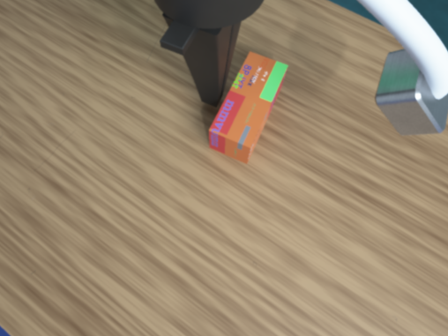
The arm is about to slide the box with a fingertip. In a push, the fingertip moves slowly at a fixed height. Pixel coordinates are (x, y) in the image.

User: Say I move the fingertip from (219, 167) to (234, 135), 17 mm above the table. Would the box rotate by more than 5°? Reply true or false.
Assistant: false
